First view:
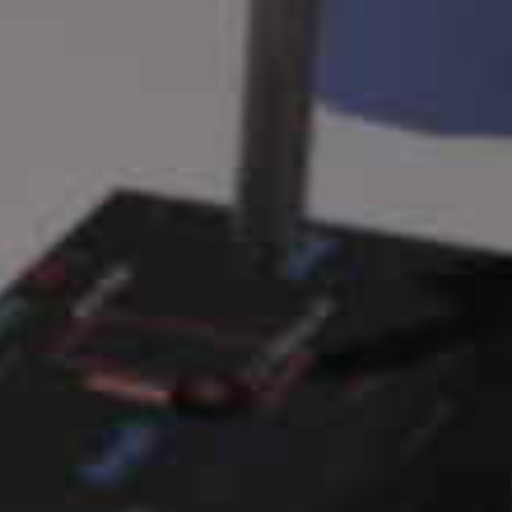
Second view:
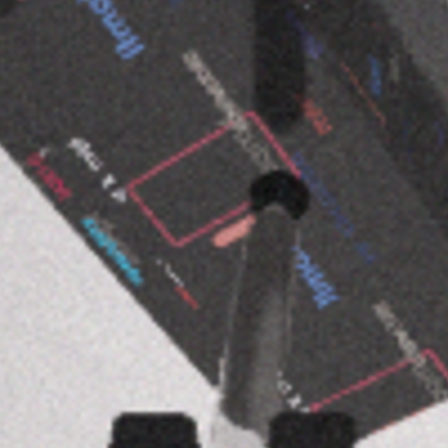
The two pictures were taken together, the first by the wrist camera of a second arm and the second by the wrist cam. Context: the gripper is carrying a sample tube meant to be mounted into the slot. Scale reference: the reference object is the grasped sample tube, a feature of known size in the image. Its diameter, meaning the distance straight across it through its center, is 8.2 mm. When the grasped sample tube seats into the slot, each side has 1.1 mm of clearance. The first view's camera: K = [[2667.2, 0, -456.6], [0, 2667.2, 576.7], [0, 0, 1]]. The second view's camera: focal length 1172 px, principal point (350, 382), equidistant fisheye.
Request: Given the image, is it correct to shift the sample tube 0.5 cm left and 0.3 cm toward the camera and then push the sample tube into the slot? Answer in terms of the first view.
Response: Yes. It's already straight, so go ahead.
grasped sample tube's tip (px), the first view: (264, 285)
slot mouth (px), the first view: (214, 399)
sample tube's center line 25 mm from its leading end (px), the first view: (280, 68)
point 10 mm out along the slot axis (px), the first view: (219, 318)
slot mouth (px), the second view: (278, 197)
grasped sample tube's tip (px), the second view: (276, 209)
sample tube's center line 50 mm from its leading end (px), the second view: (246, 417)
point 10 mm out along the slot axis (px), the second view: (274, 228)
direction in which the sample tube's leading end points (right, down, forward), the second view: [0.02, -0.63, 0.78]
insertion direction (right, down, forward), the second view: [0.02, -0.63, 0.78]
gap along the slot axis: 1.3 cm
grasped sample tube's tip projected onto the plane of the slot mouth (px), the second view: (282, 169)
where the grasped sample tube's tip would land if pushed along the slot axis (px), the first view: (257, 390)
